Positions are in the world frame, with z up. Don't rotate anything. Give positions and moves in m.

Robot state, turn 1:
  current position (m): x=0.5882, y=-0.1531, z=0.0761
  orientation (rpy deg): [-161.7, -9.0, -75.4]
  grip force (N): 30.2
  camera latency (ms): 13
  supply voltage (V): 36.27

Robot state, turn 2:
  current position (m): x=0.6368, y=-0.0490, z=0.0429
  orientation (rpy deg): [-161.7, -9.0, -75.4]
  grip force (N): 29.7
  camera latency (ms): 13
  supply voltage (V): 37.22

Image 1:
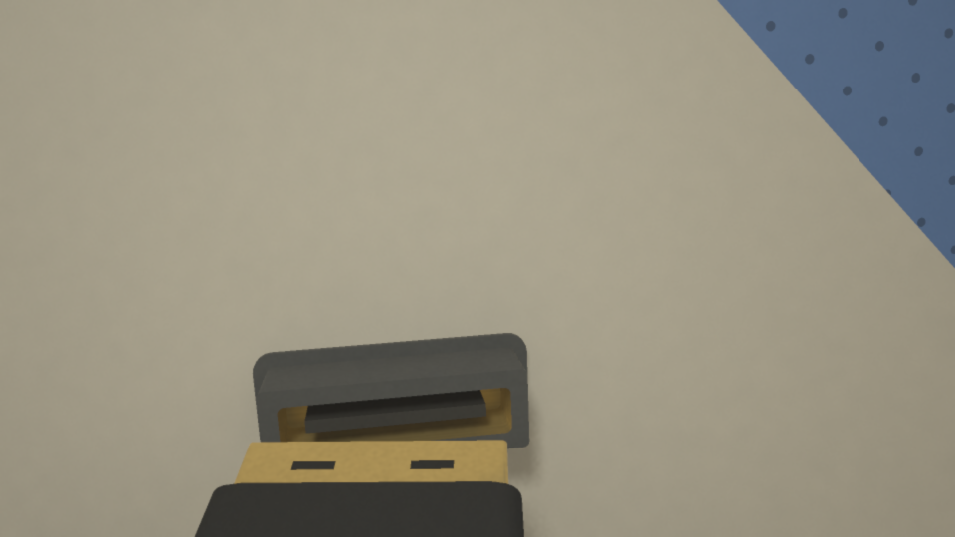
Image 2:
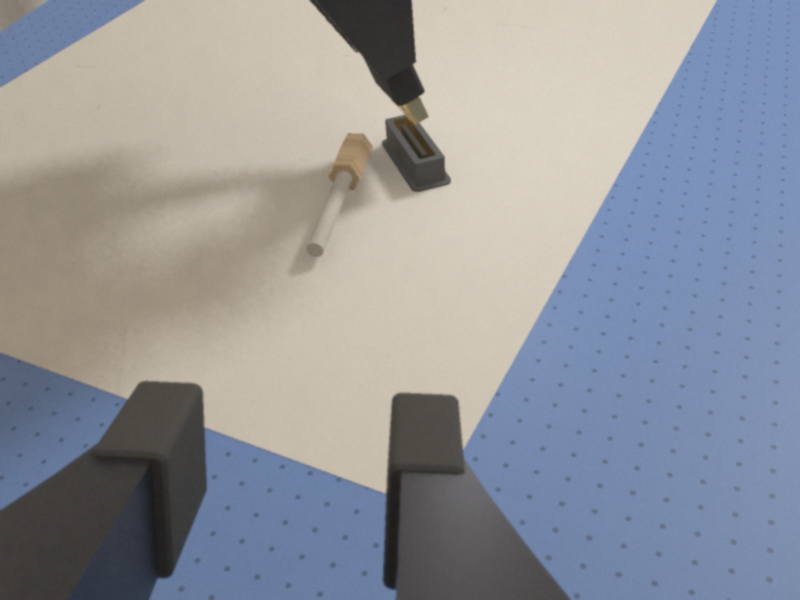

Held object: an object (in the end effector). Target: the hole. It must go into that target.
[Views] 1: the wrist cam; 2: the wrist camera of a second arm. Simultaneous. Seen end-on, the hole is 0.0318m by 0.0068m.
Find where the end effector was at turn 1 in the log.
x=0.5882, y=-0.1531, z=0.0761
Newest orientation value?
[-161.7, -9.0, -75.4]
